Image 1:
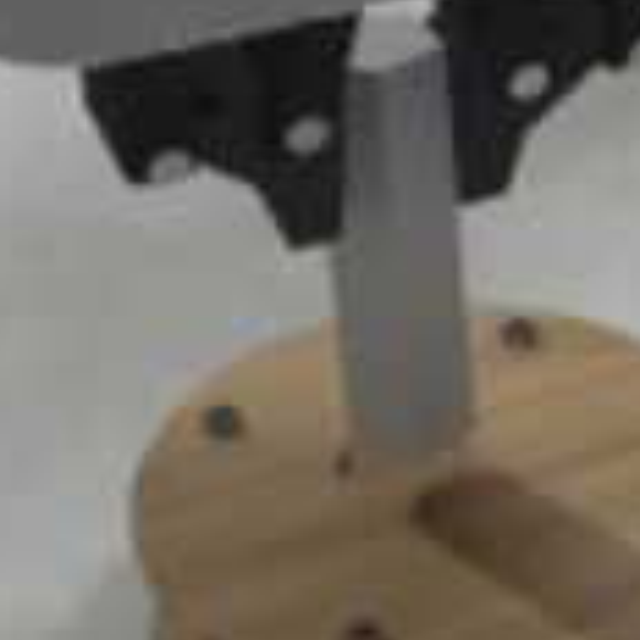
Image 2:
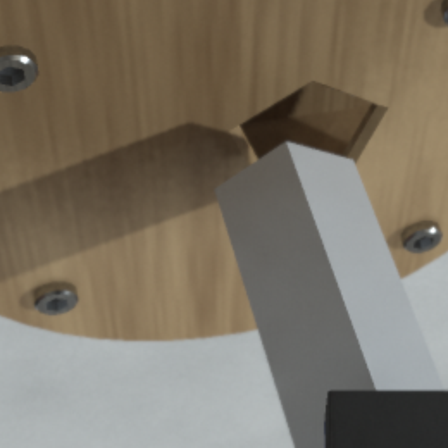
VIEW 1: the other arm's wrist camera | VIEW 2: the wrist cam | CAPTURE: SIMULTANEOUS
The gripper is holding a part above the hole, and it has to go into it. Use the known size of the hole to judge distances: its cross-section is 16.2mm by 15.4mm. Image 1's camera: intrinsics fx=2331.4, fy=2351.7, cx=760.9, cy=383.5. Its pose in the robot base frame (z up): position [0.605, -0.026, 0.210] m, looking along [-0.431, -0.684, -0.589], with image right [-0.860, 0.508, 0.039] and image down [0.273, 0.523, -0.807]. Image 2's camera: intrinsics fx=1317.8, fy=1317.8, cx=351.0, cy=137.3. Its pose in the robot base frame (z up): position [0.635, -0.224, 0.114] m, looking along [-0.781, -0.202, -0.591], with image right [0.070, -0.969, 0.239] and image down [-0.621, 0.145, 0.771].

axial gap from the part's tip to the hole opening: 0.0070 m
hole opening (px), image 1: (404, 451)

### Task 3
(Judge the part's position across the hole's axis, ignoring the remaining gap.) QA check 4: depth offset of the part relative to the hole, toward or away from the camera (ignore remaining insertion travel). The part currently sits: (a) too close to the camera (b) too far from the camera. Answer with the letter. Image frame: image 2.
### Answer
a
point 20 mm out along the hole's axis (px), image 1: (396, 322)
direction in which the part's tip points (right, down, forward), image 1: [0.00, 0.84, 0.55]
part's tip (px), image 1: (412, 426)
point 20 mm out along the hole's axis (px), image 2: (350, 282)
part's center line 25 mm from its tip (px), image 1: (394, 252)
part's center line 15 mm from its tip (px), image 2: (323, 301)

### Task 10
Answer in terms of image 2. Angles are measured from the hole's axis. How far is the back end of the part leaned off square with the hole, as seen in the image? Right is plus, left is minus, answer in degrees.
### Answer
4°

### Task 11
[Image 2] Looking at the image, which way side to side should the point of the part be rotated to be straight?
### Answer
Right
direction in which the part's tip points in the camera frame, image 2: [-0.30, -0.75, 0.59]
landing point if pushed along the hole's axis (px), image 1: (415, 471)
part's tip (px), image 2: (284, 188)
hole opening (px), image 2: (308, 135)
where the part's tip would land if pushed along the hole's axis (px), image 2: (271, 139)
